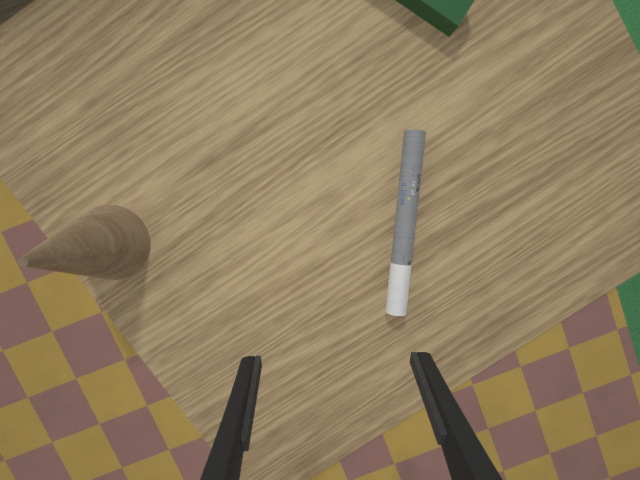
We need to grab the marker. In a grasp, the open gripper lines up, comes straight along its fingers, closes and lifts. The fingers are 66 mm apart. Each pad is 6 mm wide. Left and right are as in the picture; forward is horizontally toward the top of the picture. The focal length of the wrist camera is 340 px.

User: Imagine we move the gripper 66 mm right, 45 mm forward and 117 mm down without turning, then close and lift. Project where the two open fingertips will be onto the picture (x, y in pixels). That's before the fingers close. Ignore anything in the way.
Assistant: (367, 233) and (452, 231)

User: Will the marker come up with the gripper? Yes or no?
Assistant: Yes

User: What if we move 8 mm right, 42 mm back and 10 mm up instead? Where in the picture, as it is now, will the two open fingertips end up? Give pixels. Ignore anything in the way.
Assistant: (278, 465) and (431, 460)

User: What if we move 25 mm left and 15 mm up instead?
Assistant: (192, 379) and (358, 374)

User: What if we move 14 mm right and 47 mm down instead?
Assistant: (297, 321) and (410, 319)

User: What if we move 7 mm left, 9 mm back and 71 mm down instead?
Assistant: (267, 323) and (368, 320)
